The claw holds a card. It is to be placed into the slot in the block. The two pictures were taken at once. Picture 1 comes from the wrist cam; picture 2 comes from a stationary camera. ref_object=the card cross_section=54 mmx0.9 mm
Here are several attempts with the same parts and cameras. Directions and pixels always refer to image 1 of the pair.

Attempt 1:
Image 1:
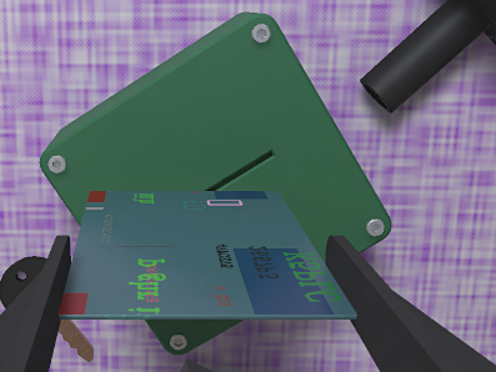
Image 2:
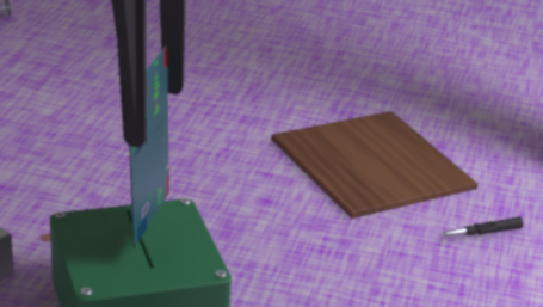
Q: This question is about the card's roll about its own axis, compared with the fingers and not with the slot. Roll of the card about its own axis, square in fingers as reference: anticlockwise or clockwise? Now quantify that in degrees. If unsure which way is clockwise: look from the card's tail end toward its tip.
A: 0 degrees
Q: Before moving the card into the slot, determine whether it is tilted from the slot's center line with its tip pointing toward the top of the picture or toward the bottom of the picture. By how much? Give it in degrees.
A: up, 2 degrees
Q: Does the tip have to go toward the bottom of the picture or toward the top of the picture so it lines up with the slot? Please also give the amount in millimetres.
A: down, 5.5 mm
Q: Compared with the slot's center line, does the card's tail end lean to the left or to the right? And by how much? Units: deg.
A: right, 1 degree
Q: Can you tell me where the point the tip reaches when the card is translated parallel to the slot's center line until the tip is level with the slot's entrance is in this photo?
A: (182, 184)
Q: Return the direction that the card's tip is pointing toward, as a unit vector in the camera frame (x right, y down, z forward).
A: [0.00, -0.29, 0.96]
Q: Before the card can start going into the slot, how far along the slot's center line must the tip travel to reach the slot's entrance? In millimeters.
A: 10.4 mm

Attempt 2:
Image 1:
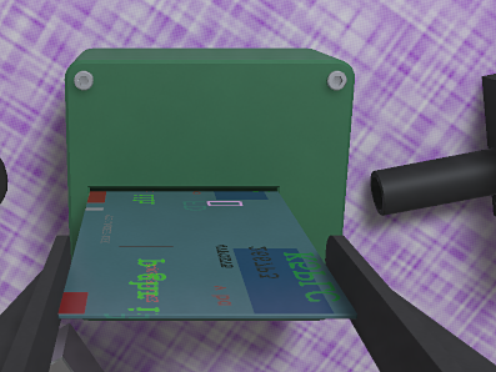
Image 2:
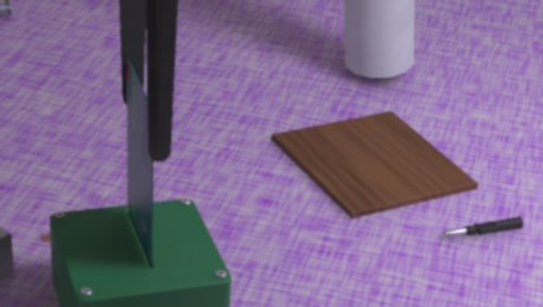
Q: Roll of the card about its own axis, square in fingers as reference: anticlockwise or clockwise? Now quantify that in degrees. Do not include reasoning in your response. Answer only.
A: 0 degrees
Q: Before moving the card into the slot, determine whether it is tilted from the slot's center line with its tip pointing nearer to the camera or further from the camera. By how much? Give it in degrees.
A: 0 degrees
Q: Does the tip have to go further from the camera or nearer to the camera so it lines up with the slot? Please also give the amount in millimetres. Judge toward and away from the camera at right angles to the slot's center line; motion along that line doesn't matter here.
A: 0.0 mm
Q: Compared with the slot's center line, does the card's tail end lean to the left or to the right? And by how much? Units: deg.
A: 0 degrees
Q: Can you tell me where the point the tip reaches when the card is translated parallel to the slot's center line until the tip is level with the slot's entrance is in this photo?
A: (183, 190)
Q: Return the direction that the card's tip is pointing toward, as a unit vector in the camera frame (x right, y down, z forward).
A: [0.00, -0.29, 0.96]
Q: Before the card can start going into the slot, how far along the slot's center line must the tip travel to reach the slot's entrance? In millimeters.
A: 2.6 mm
